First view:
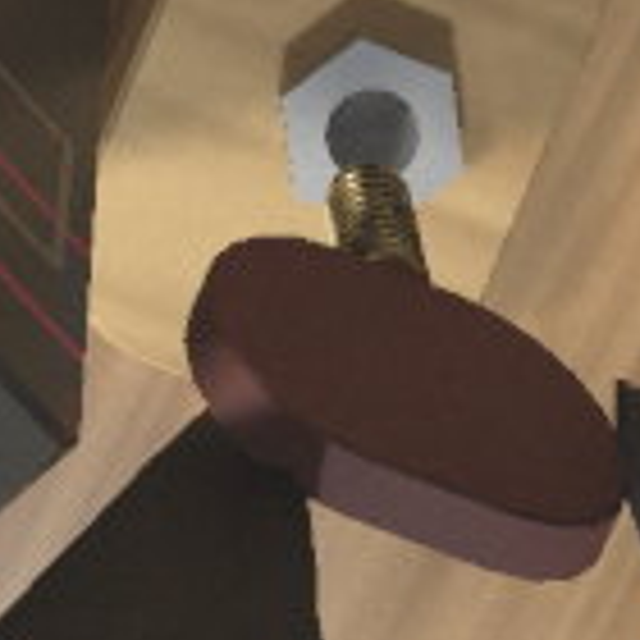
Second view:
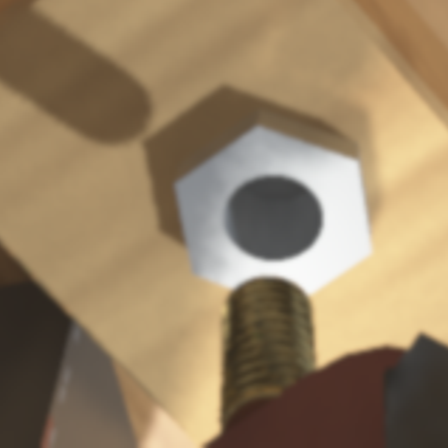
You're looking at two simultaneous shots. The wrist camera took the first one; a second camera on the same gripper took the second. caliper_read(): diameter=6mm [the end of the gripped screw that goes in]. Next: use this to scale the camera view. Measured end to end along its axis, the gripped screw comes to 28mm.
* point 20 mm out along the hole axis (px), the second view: x=260, y=427
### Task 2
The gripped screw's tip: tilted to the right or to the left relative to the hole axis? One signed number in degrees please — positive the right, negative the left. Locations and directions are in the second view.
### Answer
-3
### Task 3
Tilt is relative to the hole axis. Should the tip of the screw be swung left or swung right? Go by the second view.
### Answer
It should be swung right.
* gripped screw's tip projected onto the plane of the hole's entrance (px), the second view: x=272, y=237
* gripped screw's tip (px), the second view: x=267, y=310
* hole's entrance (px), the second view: x=274, y=218
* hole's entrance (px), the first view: x=372, y=135
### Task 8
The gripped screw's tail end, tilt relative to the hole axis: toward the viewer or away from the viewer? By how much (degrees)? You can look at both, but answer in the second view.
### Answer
2° away
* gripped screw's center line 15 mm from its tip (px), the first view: x=396, y=345
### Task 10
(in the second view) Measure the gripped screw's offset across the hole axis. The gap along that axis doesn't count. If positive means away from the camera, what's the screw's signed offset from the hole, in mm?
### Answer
+1 mm
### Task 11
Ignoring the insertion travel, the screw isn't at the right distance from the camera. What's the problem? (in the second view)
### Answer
It's too far from the camera.
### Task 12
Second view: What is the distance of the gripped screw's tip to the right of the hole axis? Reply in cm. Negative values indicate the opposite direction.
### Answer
0.0
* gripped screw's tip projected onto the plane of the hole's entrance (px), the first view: x=354, y=143
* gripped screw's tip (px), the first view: x=367, y=199
